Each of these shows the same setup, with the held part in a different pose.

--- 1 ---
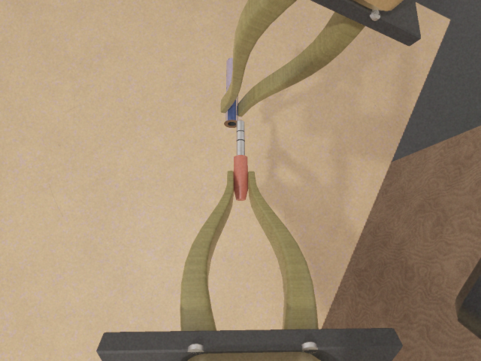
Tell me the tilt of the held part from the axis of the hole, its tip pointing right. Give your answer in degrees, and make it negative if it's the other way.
0
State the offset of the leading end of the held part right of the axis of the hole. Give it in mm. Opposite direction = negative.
6.6
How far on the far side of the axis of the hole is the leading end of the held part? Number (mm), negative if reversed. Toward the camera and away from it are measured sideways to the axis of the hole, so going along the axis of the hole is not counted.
-4.0
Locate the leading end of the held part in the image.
[240, 121]
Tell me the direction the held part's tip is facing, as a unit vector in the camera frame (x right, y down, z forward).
[0.00, -0.95, 0.31]

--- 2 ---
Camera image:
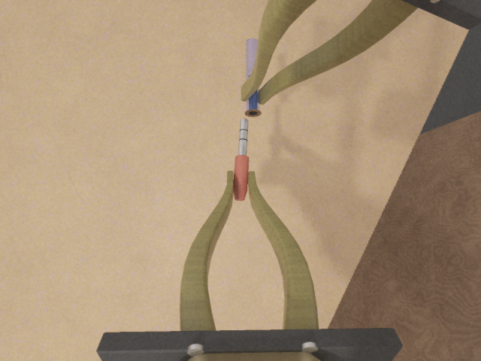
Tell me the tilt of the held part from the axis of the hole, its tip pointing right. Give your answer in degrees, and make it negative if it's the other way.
3
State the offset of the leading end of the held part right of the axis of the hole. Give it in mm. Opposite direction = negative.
-6.5
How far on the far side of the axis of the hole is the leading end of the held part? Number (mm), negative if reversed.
5.4
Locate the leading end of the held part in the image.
[244, 119]
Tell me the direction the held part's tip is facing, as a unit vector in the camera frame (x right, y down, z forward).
[0.06, -0.97, 0.24]

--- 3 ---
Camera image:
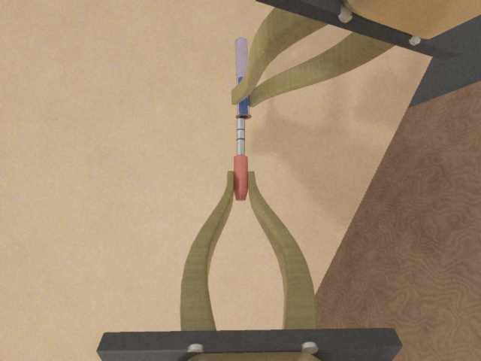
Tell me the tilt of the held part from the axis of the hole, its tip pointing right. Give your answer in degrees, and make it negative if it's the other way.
2
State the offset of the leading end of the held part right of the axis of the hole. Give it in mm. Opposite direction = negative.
-2.3
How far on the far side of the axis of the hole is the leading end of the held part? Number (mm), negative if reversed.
-0.3
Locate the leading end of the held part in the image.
[240, 119]
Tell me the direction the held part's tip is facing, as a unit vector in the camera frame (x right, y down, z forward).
[0.00, -0.98, 0.22]

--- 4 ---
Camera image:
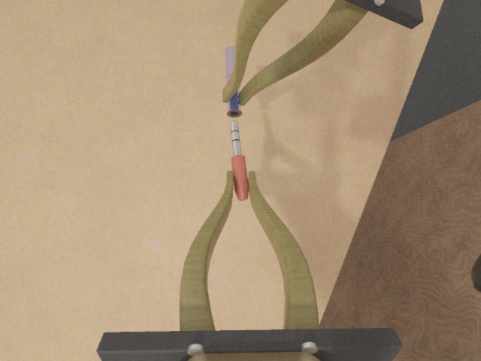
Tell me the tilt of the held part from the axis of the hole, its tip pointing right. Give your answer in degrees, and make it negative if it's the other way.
-3
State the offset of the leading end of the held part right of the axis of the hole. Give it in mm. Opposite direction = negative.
-1.1
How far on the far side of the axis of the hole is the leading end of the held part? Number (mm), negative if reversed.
-3.0
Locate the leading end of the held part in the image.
[233, 121]
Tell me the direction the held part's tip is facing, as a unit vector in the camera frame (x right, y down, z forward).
[-0.11, -0.95, 0.30]

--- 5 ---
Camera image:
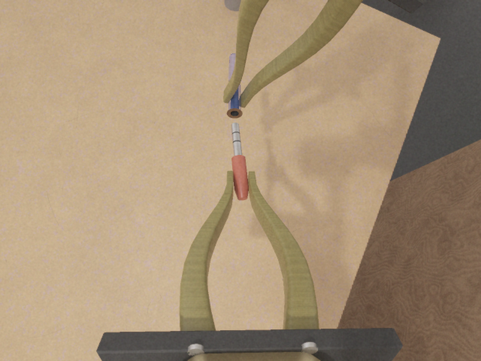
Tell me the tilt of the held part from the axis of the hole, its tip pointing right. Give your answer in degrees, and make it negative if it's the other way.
-5
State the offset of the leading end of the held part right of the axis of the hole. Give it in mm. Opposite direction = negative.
0.2
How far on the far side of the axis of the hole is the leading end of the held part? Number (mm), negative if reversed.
3.8
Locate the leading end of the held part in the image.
[234, 124]
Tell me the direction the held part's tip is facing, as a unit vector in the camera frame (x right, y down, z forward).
[-0.10, -0.92, 0.38]

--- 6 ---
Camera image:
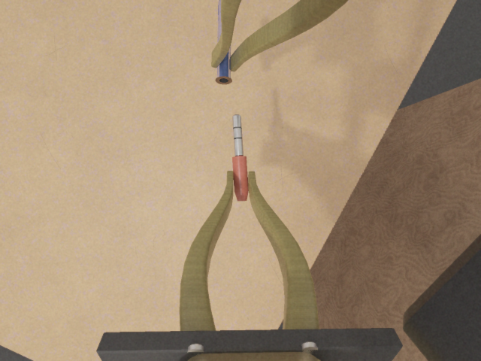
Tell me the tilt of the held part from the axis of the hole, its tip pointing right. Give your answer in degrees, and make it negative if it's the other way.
-4
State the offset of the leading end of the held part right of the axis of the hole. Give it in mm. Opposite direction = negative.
9.3
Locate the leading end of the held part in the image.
[236, 115]
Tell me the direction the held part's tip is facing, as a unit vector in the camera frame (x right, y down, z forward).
[-0.07, -1.00, 0.02]

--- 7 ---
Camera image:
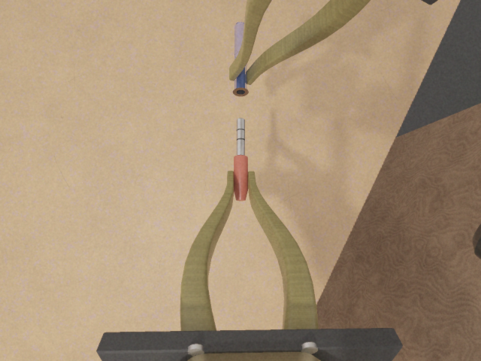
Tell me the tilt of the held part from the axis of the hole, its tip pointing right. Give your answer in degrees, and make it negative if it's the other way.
0
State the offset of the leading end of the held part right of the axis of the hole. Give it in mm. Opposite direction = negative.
0.0
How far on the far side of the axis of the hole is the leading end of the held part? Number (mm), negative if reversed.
0.0
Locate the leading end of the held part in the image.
[240, 119]
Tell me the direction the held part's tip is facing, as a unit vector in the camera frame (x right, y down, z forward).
[0.00, -0.98, 0.22]
